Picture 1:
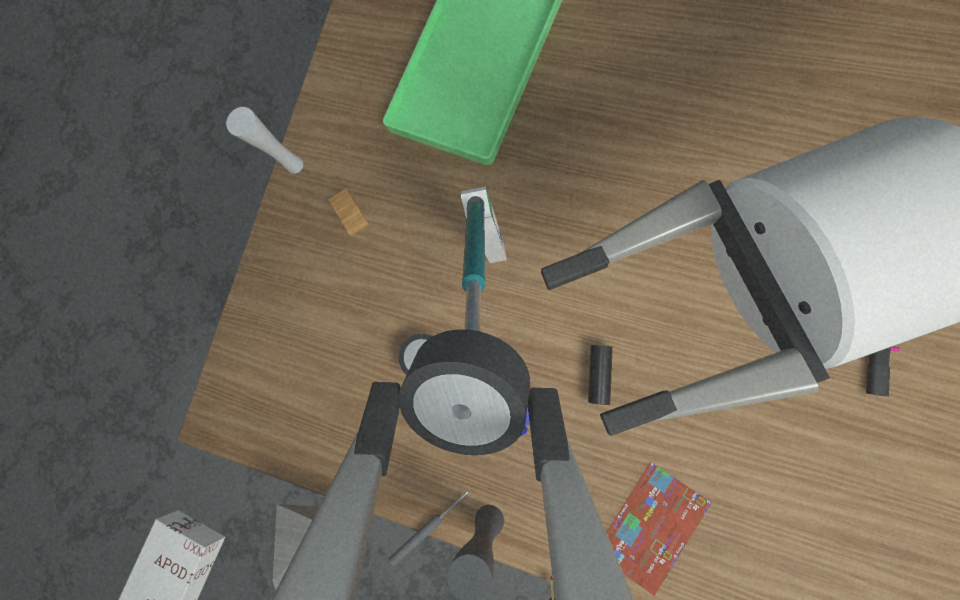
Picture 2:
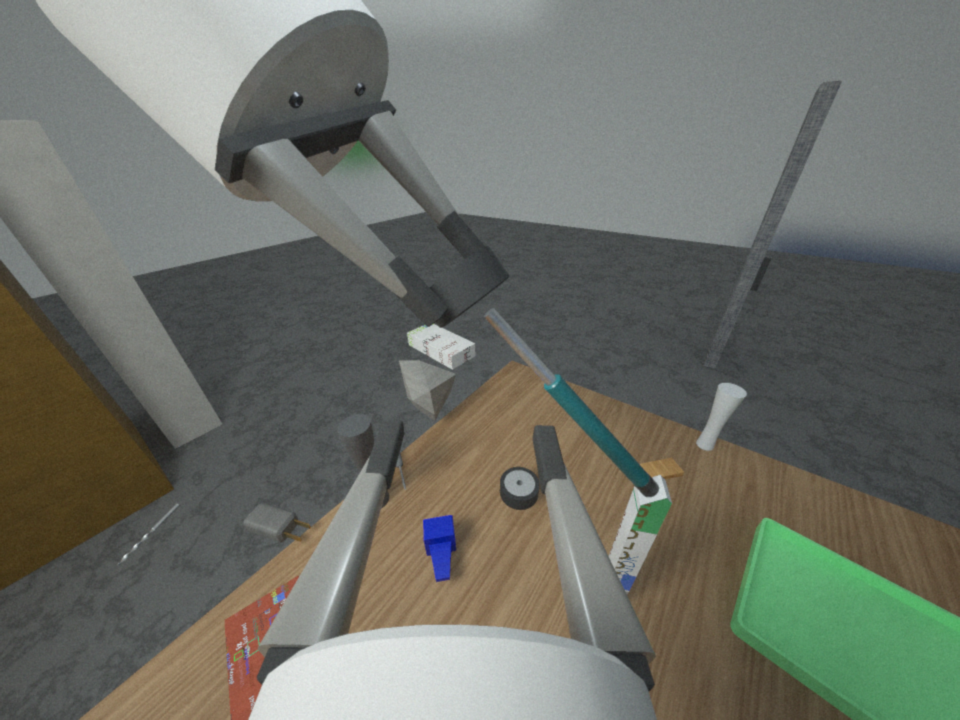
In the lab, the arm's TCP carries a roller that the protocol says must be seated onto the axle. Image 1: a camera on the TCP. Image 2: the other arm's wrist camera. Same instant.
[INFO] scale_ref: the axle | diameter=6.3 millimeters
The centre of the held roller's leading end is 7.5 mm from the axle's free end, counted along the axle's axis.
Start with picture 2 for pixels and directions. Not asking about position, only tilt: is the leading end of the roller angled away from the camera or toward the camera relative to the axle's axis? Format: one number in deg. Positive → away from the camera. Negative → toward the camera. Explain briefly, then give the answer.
If it were straight, the roller would be seen about 81° from end-on
It's seen about 89° from end-on
Its tail end leans 89 - 81 = 8° away from the camera, so its leading end points toward the camera
Answer: -8

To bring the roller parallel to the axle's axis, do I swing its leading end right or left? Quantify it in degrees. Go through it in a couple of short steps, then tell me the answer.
Leading end at (475, 303)
10 mm back along its center line: (462, 285)
If it were straight, that would be at (460, 287)
The difference has a component of 2.4 px right
At about 2.18 px/mm, that's 2.4 / 2.18 = 1.1 mm
Its tail end leans asin(1.1 / 10) = 6° that way, so its leading end points left
Answer: right, 6°

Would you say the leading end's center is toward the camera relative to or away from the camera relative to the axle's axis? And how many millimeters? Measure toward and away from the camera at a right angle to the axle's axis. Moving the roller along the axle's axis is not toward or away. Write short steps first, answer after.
Picture 2: leading end at (475, 303), axle at (488, 312)
Picture 1: leading end at (471, 375), axle at (471, 356)
Let g be the gap along the axis, d the offset away from picture 2's camera, and s the offset to the right in picture 2
s ≈ -1.7 mm
In picture 2 it looks 7.6 mm out along the axis: 0.98 g + 0.2 d = 7.6
In picture 1 it looks 0.0 mm across the axis (right is positive): -0.78 d - 0.62 s = 0.0
Solving: g = 7.5 mm, d = 1.4 mm
Answer: away, 1.4 mm
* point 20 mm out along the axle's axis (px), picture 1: (470, 397)
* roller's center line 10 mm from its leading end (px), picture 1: (465, 396)
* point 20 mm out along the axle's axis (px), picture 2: (459, 280)
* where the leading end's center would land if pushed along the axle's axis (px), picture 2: (485, 314)
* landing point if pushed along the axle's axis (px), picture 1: (471, 361)
